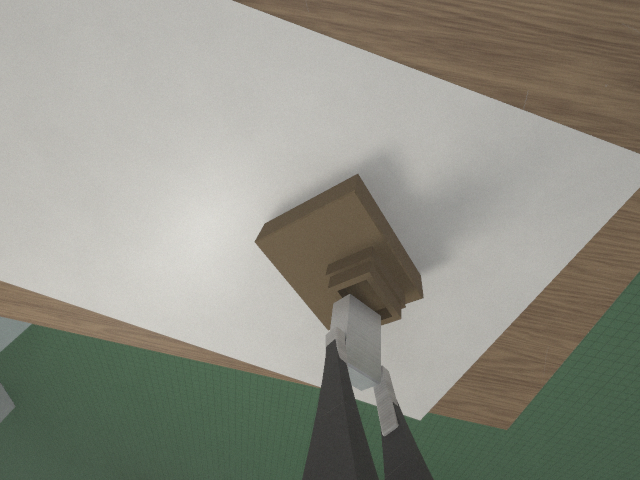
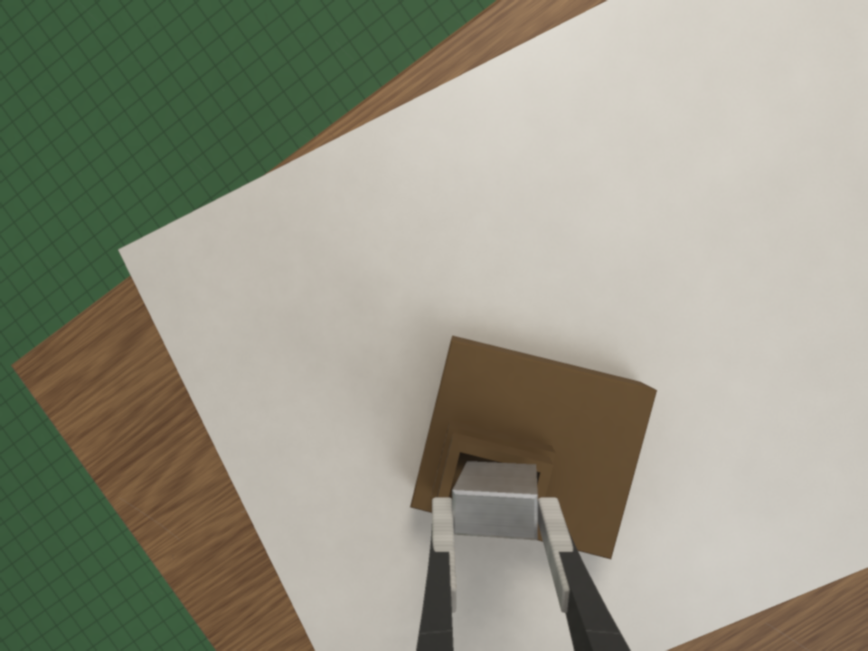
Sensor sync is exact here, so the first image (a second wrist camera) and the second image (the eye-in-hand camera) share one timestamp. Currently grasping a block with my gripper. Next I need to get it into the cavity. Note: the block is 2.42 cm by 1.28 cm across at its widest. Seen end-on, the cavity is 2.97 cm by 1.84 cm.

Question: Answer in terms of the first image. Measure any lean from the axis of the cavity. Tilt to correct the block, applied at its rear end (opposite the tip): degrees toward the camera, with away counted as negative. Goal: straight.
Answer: 8°

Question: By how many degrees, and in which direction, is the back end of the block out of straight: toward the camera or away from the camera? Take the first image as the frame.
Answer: 8°, away from the camera

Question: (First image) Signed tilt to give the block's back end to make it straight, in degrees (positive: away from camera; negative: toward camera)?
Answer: -8°

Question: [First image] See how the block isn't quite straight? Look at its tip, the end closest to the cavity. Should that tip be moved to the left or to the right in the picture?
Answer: Right

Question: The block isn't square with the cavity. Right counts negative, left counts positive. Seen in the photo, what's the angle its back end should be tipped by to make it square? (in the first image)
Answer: 2°

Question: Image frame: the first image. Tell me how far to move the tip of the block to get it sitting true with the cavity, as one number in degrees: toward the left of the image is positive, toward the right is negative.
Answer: -2°

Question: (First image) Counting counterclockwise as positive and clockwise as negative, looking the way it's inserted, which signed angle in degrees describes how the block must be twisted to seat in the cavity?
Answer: -14°

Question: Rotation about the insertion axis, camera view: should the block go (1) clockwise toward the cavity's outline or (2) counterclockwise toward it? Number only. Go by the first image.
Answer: 1

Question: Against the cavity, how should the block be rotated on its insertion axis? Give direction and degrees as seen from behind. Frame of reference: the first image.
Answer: Clockwise 14°

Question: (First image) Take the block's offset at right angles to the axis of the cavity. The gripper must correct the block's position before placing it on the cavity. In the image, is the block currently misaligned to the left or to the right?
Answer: To the left

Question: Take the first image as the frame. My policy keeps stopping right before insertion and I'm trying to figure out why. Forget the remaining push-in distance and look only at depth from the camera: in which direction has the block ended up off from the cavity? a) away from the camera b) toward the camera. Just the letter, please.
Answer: a

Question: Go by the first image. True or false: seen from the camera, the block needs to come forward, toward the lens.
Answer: True
